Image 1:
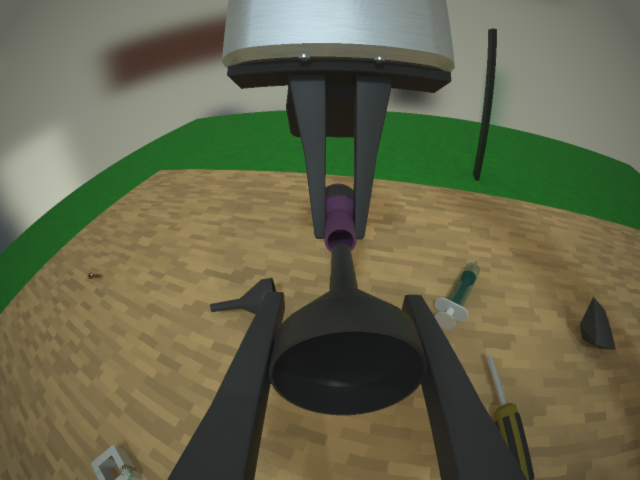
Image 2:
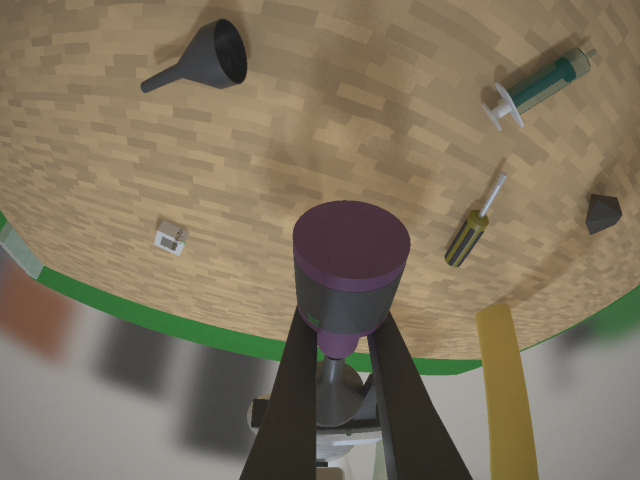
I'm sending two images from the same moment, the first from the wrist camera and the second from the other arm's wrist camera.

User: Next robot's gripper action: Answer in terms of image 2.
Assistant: It's lined up and straight, so push it straight in.
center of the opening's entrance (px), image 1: [340, 241]
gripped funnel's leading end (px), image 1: [341, 251]
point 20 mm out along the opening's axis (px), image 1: [342, 265]
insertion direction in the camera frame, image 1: [0.03, -0.47, 0.88]
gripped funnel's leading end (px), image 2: [335, 351]
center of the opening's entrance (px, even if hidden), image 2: [337, 339]
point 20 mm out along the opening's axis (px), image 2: [334, 361]
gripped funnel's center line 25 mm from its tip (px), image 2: [332, 373]
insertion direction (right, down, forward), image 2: [0.02, -0.74, -0.67]
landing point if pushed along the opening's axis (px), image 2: [337, 339]
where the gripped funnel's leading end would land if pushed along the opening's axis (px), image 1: [340, 241]
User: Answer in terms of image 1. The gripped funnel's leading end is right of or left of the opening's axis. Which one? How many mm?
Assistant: 0.0 mm
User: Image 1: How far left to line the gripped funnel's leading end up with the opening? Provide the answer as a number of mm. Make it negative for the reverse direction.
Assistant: 0.0
